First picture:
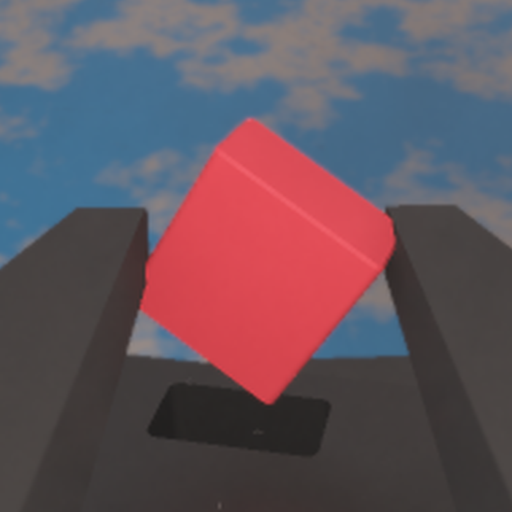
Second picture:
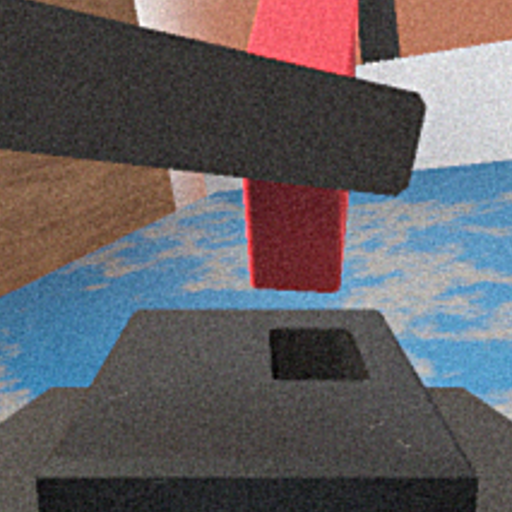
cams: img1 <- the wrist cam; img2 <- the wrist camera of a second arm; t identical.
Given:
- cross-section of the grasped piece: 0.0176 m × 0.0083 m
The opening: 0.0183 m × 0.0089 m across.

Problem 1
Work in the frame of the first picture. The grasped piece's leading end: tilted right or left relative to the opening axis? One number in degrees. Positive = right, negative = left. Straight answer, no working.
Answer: -30

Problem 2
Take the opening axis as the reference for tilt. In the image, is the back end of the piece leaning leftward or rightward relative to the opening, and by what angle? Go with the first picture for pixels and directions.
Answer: Rightward, 30°

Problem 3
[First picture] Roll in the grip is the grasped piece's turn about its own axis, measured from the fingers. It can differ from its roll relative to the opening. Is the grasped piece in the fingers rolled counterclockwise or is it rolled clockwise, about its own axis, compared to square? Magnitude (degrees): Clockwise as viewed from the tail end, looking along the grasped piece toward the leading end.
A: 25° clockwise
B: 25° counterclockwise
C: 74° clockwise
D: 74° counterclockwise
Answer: A

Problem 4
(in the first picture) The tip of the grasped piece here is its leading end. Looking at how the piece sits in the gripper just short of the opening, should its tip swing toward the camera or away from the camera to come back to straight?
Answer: Its tip should swing 14° toward the camera.

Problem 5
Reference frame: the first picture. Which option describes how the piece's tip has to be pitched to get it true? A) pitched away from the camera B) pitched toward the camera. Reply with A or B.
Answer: B

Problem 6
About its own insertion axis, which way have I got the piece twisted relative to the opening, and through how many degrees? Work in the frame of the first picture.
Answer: Clockwise, through 8 degrees.

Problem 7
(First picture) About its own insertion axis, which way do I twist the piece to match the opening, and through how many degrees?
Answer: Counterclockwise, through 8 degrees.

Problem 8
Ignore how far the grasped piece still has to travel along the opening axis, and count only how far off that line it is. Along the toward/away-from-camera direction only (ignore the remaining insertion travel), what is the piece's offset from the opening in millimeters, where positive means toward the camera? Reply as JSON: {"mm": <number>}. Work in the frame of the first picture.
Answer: {"mm": 0.6}

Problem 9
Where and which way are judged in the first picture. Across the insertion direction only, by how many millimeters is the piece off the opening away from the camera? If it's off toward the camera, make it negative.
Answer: -0.6 mm

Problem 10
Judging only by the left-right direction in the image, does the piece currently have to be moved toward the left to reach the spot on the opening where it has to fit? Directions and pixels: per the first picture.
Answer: No

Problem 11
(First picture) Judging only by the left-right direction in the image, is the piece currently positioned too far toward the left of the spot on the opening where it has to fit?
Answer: Yes

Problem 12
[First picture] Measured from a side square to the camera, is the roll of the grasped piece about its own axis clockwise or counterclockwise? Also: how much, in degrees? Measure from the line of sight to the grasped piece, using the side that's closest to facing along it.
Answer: Clockwise, 1°

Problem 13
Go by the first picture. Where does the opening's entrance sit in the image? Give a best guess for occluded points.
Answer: (240, 417)

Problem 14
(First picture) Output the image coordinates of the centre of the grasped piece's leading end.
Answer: (212, 330)

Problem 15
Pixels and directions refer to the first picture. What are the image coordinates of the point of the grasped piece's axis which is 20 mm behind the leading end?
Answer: (312, 191)

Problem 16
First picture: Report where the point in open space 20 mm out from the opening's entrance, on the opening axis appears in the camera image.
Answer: (227, 255)

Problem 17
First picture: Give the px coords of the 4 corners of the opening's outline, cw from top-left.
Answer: (171, 381), (332, 400), (317, 458), (143, 435)

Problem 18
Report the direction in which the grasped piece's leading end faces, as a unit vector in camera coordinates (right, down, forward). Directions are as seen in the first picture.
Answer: [-0.47, 0.70, 0.54]

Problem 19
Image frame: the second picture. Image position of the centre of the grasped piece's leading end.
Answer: (303, 229)

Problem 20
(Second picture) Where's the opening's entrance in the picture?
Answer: (315, 351)

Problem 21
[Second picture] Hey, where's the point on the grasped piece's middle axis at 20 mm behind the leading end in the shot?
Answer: (302, 37)

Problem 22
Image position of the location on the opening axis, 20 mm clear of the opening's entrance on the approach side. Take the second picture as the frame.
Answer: (319, 144)

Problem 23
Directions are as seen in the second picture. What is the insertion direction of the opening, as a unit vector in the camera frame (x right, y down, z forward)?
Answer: [0.00, 0.96, 0.28]

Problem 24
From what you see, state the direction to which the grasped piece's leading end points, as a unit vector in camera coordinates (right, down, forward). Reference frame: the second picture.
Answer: [0.05, 0.66, 0.75]

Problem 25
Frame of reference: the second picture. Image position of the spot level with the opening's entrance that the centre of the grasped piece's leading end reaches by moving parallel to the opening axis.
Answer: (301, 347)

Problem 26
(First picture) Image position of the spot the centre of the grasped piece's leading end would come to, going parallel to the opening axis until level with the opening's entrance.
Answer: (221, 423)

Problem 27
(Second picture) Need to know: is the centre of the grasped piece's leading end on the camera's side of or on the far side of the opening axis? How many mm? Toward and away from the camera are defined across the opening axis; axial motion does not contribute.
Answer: Far side, 1.6 mm

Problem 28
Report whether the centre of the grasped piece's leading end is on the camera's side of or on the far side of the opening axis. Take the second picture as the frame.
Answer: Far side
